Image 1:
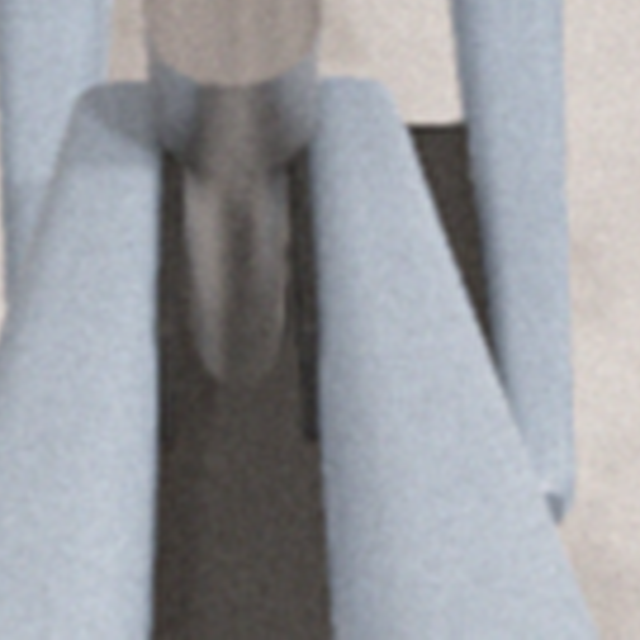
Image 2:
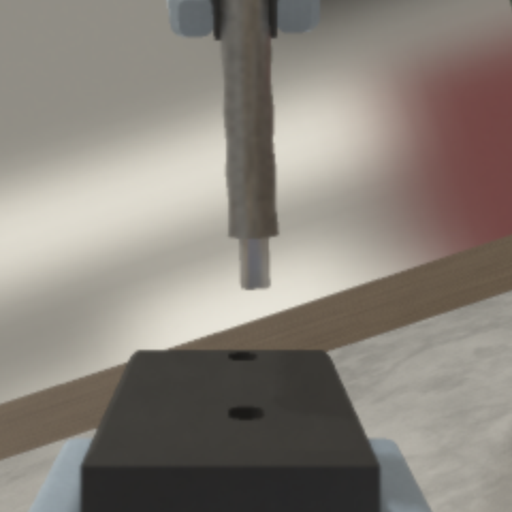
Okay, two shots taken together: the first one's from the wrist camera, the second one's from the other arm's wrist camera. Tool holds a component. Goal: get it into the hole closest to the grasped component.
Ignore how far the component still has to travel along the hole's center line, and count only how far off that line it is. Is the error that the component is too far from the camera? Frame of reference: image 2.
Yes

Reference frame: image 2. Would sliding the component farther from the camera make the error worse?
Yes

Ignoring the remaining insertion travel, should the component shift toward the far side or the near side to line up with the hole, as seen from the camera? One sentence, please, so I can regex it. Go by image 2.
It should shift toward the near side.

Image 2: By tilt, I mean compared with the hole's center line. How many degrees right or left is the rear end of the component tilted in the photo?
2° left.

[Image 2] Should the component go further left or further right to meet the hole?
left

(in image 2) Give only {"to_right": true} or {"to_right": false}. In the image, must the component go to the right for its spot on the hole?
{"to_right": false}
